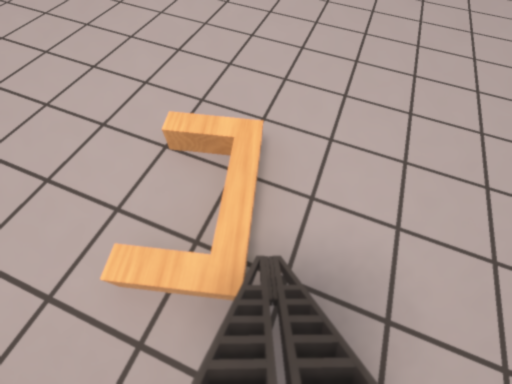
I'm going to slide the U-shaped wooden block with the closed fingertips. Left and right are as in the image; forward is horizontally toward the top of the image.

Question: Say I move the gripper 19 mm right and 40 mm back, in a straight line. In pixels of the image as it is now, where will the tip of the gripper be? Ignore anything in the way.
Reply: [316, 357]

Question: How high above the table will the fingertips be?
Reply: 15 mm

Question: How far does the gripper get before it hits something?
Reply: All the way
